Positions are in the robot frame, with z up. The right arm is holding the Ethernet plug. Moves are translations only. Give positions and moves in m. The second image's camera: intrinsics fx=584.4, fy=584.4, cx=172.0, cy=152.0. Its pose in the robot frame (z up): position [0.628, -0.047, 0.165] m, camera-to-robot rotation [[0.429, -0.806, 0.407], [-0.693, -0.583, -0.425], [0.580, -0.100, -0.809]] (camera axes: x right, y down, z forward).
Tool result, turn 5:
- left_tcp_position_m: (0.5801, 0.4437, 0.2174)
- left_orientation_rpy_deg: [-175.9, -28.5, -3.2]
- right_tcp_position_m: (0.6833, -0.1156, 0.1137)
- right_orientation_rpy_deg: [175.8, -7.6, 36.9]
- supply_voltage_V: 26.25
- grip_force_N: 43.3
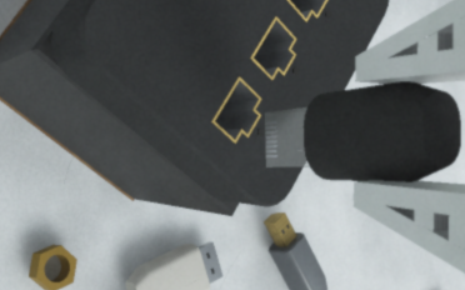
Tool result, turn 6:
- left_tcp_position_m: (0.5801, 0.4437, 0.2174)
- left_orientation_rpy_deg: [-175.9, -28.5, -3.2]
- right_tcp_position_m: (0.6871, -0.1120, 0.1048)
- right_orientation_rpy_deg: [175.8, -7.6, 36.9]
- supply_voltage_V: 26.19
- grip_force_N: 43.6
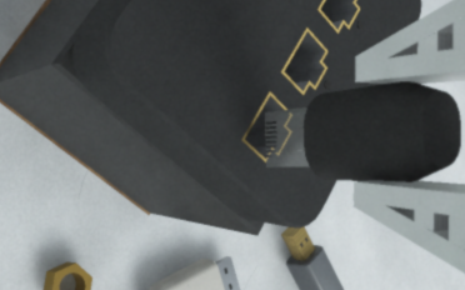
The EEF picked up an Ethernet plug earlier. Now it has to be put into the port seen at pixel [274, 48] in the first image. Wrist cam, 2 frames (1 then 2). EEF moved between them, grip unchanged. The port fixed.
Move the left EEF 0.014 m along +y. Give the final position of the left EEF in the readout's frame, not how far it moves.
(0.5801, 0.4577, 0.2174)

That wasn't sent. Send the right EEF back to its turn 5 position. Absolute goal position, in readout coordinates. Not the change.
(0.6833, -0.1156, 0.1137)
